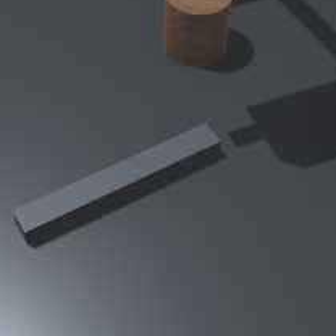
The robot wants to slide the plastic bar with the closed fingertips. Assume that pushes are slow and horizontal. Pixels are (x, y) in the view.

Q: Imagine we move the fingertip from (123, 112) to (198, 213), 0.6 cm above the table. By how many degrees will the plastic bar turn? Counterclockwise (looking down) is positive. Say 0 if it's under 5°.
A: -44
